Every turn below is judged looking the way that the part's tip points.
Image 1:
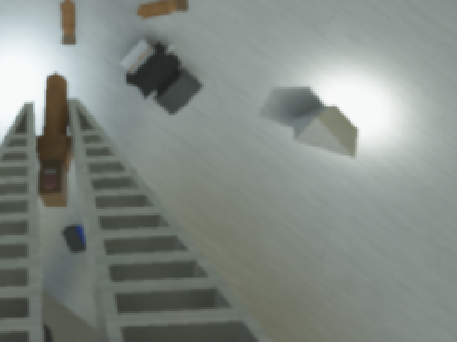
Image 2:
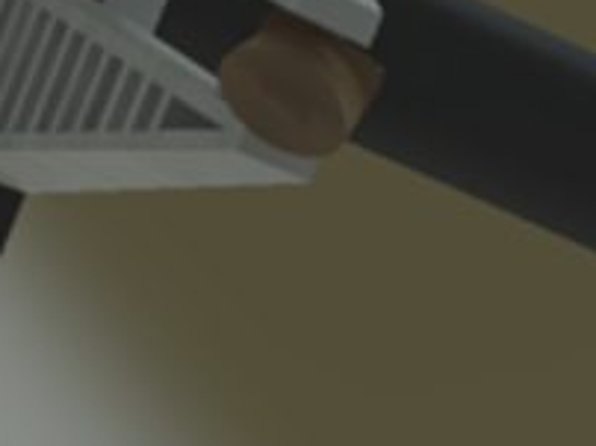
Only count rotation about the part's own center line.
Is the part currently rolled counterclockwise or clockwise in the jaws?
Counterclockwise
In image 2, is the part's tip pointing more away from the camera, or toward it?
Toward
